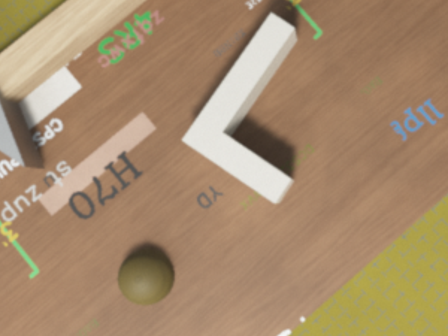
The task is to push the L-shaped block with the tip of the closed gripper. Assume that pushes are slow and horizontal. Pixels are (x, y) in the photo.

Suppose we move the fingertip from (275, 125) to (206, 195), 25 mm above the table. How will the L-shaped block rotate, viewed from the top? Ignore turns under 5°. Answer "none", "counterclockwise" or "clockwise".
clockwise
